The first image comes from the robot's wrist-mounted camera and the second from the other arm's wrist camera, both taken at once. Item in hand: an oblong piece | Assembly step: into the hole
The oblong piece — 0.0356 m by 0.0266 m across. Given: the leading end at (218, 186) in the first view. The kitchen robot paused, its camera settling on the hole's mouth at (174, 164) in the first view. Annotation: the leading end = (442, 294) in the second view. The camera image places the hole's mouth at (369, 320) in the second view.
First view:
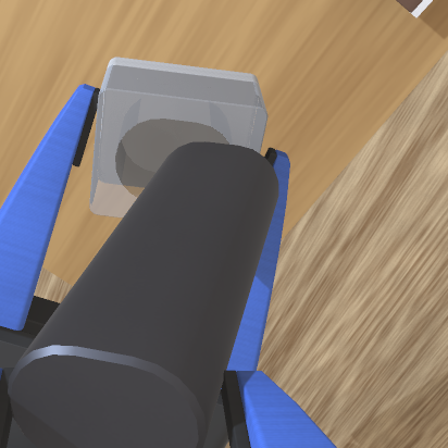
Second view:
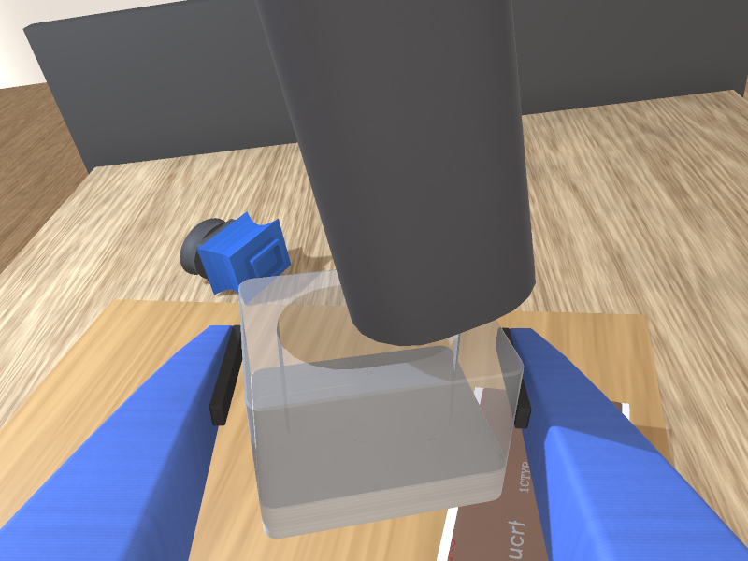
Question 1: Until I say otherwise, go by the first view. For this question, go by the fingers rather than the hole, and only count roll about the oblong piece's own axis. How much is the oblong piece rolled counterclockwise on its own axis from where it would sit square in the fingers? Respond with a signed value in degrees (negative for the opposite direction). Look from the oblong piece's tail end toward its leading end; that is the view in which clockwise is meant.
-0.4
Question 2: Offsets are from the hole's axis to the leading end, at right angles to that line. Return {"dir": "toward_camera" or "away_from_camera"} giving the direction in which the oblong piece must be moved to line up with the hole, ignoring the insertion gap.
{"dir": "toward_camera"}
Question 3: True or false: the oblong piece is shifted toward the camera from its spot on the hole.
False
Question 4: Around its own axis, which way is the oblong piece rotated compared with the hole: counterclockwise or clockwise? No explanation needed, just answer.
counterclockwise
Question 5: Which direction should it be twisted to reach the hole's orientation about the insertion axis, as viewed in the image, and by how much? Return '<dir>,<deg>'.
clockwise,5.0
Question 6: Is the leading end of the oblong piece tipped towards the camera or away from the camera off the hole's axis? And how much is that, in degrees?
away, 3.5°
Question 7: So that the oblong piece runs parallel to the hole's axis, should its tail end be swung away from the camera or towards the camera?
away
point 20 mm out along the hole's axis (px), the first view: (174, 191)
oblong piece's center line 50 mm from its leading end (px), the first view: (181, 260)
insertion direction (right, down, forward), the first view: [0.06, -0.56, 0.82]
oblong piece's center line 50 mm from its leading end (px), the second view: (389, 20)
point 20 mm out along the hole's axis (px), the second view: (369, 229)
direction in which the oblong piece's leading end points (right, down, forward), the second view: [0.21, 0.80, 0.56]
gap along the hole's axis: 6.2 mm
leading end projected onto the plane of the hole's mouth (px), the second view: (439, 320)
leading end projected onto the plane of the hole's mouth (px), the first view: (217, 178)
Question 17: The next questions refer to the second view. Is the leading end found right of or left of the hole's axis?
right
